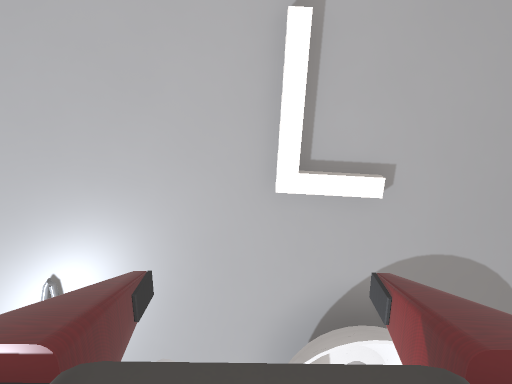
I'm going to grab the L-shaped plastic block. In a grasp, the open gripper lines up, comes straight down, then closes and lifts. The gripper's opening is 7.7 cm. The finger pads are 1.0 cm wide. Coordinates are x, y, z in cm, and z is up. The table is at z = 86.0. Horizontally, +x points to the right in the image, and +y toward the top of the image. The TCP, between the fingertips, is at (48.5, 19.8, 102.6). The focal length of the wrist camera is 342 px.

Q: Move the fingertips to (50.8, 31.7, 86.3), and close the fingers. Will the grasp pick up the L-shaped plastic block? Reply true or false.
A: true
